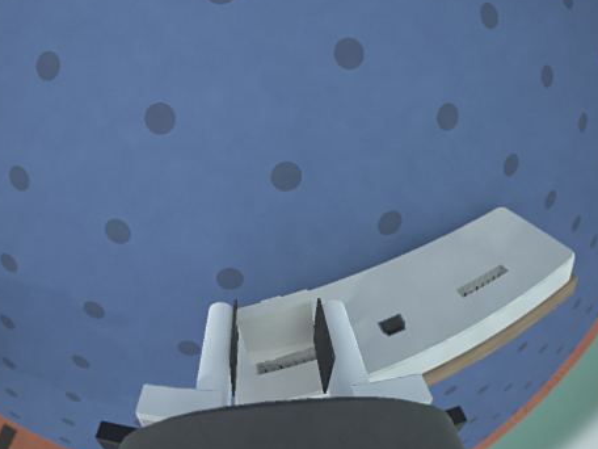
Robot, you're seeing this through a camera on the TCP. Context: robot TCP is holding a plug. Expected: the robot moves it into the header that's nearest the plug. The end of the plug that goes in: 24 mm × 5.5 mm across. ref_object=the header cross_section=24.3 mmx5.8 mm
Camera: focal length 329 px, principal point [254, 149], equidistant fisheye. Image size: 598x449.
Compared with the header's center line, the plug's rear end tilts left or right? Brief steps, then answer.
Leading end at [281, 351]
20 mm back along its center line: [274, 313]
If it were straight, that would be at [264, 315]
The difference has a component of 9.3 px right
At about 3.06 px/mm, that's 9.3 / 3.06 = 3.0 mm
Its rear end leans asin(3.0 / 20) = 9° that way, so its leading end points left
Answer: right
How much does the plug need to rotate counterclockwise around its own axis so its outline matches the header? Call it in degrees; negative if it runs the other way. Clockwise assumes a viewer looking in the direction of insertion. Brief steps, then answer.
Across its leading end, its midline runs from [249, 360] to [313, 341]
Matched to the header, that would run from [248, 356] to [314, 344]
So it's rolled about 9° counterclockwise
Answer: -9
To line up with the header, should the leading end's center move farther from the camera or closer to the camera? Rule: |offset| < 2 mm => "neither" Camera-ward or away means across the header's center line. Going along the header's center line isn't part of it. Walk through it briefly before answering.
Leading end at [281, 351], header at [287, 362]
Gap along the axis ≈ 7.2 mm
Pushed straight in, it lands at [287, 362]
Its miss has a component of 0.0 px closer to the camera
Scale that way ≈ 1.94 px/mm
Offset = 0.0 / 1.94 = 0.0 mm
Answer: neither
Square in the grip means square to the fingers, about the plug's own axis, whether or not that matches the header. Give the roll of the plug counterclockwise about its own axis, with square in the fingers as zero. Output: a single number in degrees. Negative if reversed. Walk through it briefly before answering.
Across its leading end, its midline runs from [249, 360] to [313, 341]
Square in the fingers, that would run from [248, 355] to [314, 346]
So it's rolled about 12° counterclockwise
Answer: +12
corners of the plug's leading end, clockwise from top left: [248, 354], [310, 336], [315, 346], [251, 365]
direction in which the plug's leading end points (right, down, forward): [0.17, 0.95, 0.24]
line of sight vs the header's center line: 39°
